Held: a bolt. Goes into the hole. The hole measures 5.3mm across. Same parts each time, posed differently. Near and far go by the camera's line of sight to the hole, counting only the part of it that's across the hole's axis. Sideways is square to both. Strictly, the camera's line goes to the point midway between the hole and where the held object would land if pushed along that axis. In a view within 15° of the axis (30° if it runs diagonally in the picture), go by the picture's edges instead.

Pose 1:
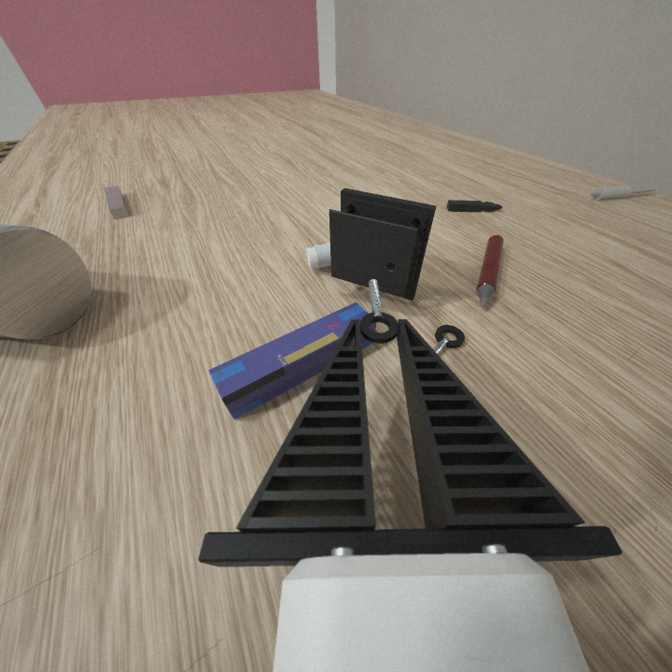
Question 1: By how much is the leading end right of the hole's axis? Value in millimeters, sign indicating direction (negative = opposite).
-3
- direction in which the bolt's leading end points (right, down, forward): [-0.01, -0.73, 0.68]

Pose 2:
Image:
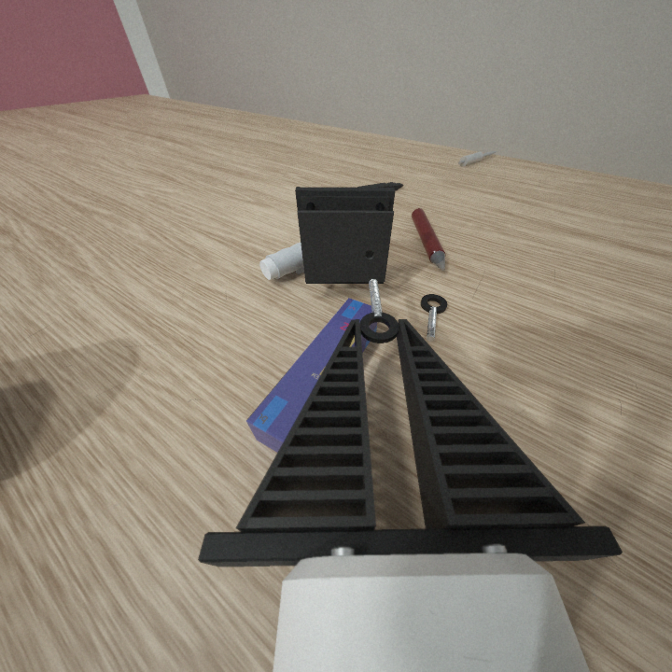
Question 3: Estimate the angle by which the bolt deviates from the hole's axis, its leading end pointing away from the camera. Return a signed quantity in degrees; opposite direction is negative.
0.0
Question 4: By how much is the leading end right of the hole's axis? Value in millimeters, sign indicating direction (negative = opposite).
0
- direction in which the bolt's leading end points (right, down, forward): [-0.01, -0.73, 0.68]

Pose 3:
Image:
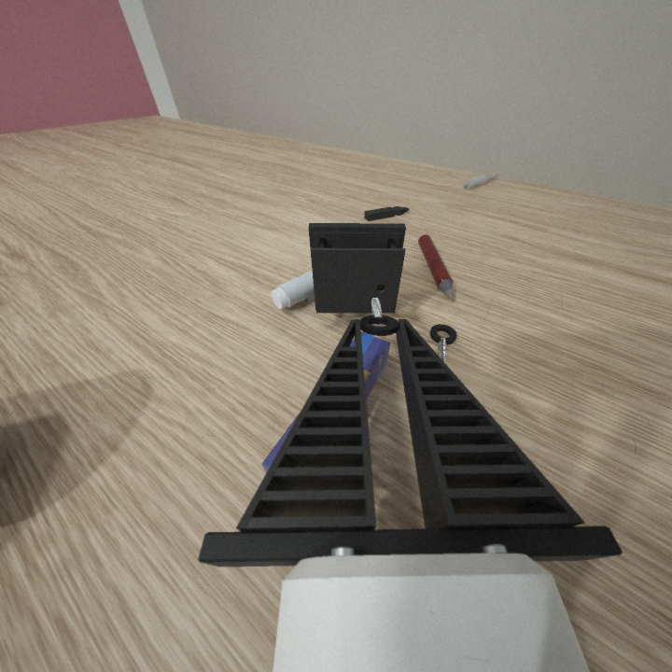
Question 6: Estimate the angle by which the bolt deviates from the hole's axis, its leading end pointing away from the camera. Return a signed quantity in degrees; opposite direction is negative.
20.0
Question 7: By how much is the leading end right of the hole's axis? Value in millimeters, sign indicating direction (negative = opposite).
-4
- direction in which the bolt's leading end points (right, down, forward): [0.04, -0.43, 0.90]

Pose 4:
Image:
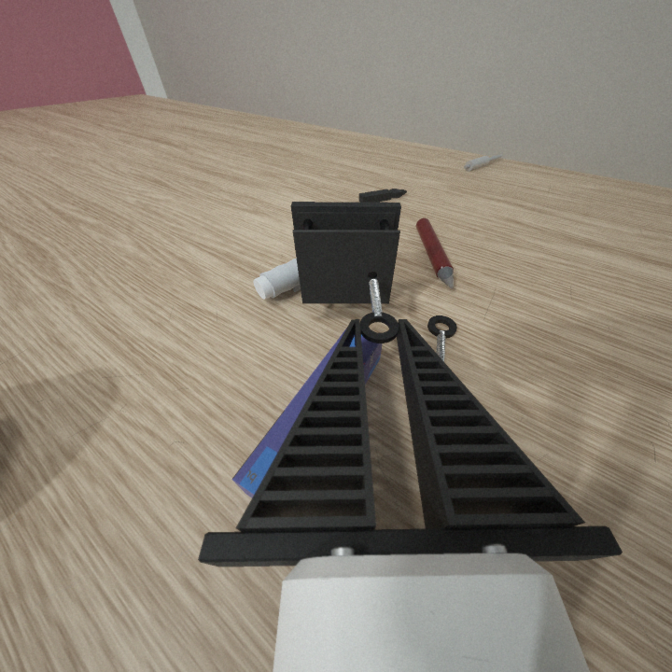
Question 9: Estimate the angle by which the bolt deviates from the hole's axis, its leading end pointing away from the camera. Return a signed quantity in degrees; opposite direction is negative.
-0.2
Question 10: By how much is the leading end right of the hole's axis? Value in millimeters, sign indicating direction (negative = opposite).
0
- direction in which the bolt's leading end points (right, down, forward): [-0.01, -0.74, 0.67]

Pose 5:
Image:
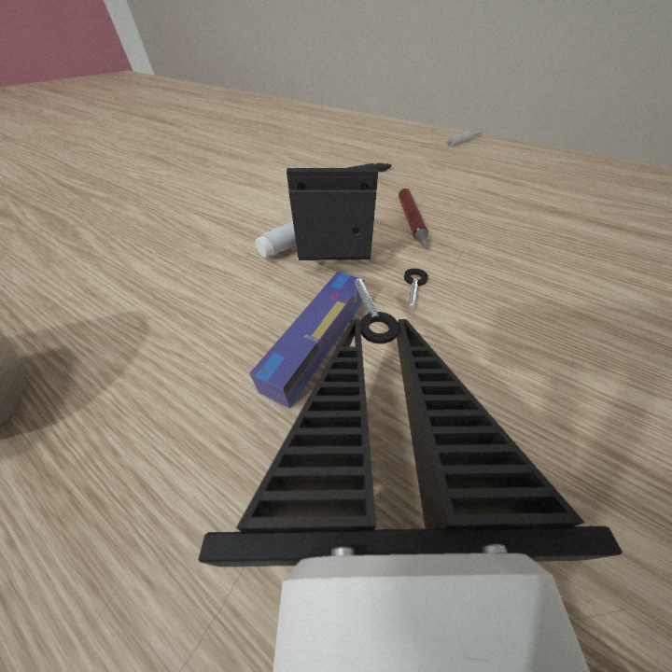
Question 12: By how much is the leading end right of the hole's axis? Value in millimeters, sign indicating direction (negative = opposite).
-1
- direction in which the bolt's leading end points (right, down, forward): [-0.24, -0.74, 0.63]

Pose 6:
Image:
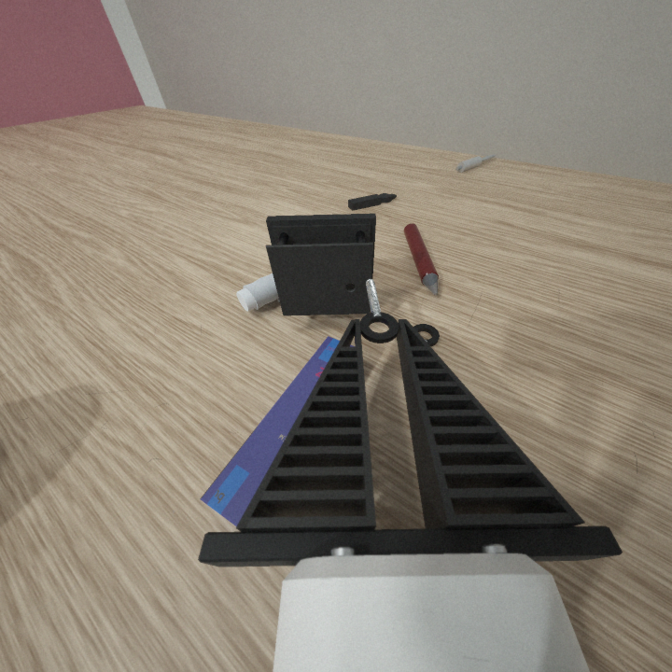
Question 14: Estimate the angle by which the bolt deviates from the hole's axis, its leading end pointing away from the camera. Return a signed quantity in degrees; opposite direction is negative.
-0.3
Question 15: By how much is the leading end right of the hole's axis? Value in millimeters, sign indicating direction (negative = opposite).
11
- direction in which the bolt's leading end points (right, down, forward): [-0.06, -0.73, 0.68]

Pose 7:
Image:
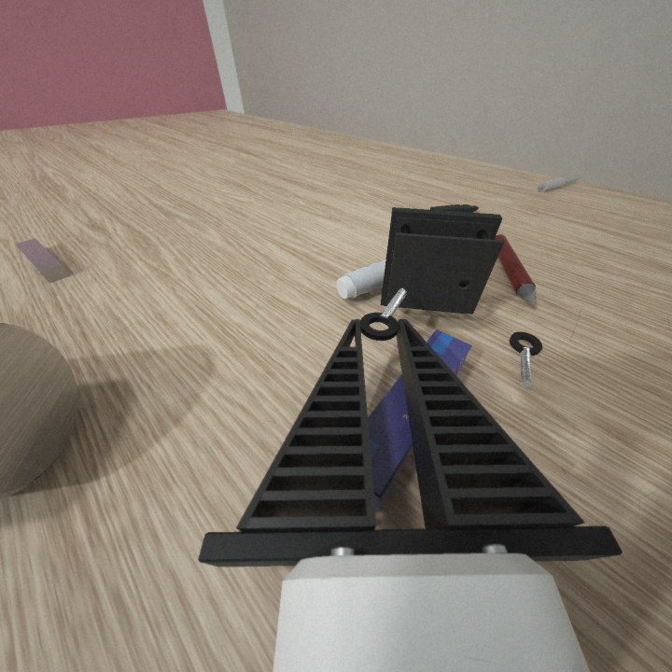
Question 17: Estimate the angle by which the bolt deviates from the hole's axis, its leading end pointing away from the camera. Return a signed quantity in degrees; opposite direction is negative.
11.2
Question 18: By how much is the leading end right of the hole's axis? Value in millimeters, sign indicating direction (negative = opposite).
-33
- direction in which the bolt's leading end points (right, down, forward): [0.45, -0.56, 0.69]

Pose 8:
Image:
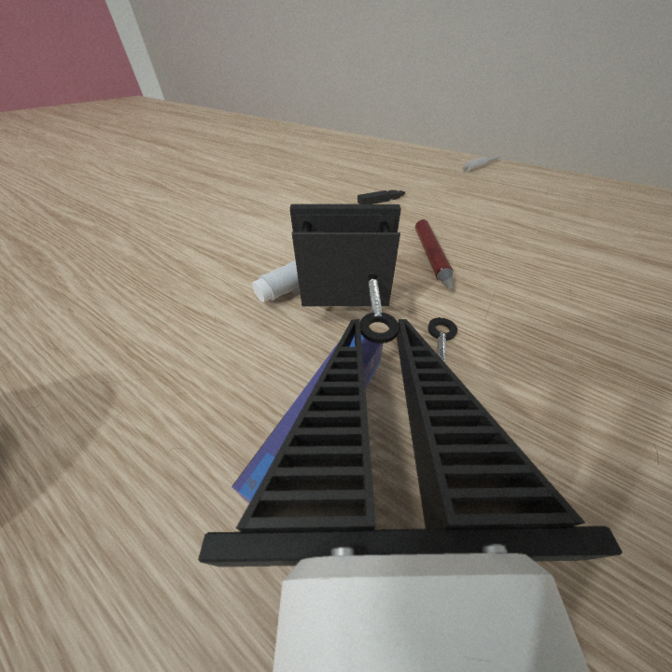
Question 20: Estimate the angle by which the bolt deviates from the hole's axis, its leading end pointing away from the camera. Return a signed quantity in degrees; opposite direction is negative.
0.0
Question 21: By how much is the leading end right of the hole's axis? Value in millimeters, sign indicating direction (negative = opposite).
0
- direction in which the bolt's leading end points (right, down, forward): [-0.01, -0.73, 0.68]
